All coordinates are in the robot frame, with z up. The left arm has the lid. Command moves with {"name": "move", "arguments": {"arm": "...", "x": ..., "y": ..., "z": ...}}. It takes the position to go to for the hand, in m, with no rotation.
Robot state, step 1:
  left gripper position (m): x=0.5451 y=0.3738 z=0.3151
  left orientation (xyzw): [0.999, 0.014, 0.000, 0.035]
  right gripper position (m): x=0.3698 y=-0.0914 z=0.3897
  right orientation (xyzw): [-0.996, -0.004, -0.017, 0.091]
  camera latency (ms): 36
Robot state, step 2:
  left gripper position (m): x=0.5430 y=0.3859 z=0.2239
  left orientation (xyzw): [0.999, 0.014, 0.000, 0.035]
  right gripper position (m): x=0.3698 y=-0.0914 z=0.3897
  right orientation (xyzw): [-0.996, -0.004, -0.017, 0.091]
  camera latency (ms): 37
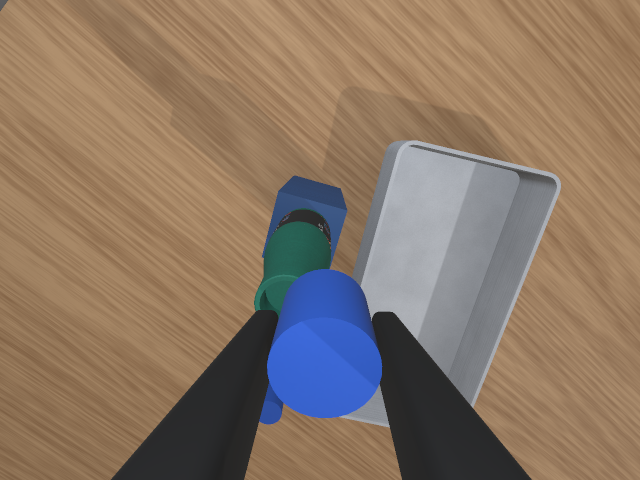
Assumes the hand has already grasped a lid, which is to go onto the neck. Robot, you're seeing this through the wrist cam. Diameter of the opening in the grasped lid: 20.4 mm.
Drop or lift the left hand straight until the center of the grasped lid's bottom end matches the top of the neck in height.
{"name": "move", "arguments": {"arm": "left", "x": 0.5430, "y": 0.3859, "z": 0.2158}}
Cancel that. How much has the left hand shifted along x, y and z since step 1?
x=-0.0021 y=0.0121 z=-0.0912
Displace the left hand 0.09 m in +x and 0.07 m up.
{"name": "move", "arguments": {"arm": "left", "x": 0.6330, "y": 0.3859, "z": 0.2939}}
